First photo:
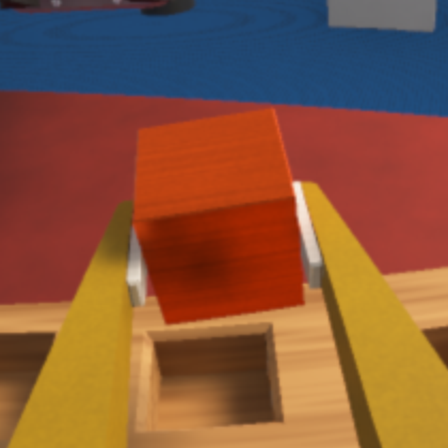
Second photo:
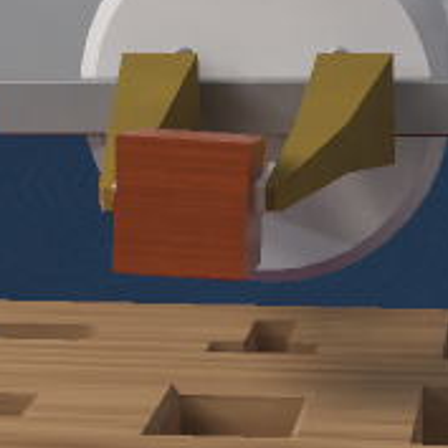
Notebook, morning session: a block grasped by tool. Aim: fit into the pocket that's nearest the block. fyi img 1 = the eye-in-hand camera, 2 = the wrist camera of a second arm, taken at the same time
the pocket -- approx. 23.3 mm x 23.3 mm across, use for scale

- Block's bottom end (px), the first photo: (229, 266)
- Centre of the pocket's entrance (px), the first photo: (208, 374)
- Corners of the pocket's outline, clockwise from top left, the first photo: (151, 336), (264, 327), (274, 416), (144, 425)
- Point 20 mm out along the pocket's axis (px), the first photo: (196, 296)
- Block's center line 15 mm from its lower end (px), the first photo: (216, 198)
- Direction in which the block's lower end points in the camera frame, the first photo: [0.15, 0.77, 0.62]
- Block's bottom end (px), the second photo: (189, 269)
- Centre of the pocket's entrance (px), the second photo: (231, 409)
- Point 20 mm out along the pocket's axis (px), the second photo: (226, 300)
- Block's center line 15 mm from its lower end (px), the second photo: (191, 180)
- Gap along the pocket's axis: 26 mm
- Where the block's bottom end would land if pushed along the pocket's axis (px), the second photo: (196, 410)
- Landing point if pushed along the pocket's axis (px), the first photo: (240, 369)
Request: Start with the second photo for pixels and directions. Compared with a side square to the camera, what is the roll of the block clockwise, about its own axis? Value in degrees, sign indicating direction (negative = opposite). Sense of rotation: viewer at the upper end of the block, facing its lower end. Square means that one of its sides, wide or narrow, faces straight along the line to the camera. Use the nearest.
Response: 9
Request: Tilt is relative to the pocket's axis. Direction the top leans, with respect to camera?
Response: Away from the camera.
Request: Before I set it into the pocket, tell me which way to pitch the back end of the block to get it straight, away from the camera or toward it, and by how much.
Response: Toward the camera by 8°
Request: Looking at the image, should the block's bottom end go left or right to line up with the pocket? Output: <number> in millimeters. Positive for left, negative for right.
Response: -6
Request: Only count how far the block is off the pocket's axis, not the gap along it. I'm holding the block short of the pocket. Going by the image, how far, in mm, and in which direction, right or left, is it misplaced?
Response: 6 mm, left
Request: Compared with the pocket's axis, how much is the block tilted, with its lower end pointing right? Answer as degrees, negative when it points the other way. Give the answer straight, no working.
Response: -5
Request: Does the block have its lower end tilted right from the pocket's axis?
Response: No
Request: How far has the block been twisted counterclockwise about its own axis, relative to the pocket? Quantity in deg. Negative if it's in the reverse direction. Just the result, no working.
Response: 2
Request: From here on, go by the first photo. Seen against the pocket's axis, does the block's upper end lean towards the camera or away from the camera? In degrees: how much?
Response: 8° towards
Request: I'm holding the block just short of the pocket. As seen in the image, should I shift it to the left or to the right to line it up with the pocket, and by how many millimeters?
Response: To the left, 6 mm
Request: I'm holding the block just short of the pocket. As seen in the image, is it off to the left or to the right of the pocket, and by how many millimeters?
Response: To the right, 6 mm
